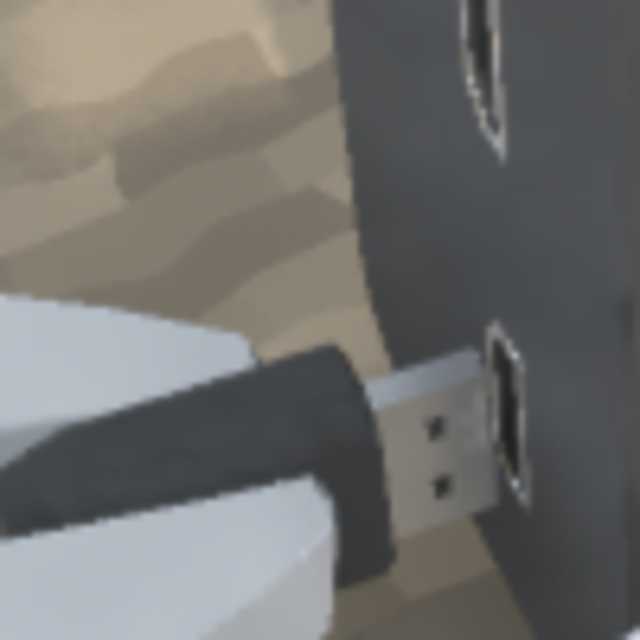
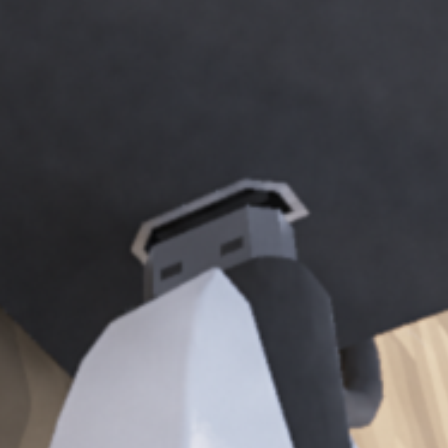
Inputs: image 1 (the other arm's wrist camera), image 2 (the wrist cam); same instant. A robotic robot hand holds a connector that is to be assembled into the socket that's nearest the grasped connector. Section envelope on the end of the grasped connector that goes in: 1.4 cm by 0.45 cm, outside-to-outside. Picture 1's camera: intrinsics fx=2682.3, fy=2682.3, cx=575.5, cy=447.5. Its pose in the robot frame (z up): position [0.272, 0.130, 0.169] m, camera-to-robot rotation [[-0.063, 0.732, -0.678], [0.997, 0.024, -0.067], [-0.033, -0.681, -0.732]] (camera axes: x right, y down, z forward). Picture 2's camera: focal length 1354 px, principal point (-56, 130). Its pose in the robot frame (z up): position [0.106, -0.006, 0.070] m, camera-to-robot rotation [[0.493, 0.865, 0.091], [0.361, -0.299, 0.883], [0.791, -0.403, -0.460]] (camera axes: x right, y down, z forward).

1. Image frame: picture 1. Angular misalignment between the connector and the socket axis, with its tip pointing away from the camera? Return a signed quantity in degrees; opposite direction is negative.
0
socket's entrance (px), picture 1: (507, 410)
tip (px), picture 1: (482, 419)
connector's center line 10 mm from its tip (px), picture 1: (354, 461)
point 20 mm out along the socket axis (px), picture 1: (248, 495)
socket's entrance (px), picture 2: (211, 223)
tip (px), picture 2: (211, 239)
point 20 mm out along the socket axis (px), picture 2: (222, 396)
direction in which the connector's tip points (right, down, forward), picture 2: [0.10, -0.66, 0.75]
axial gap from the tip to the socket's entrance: 2.0 mm
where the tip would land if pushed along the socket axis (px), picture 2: (210, 224)
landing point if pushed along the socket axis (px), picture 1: (507, 411)
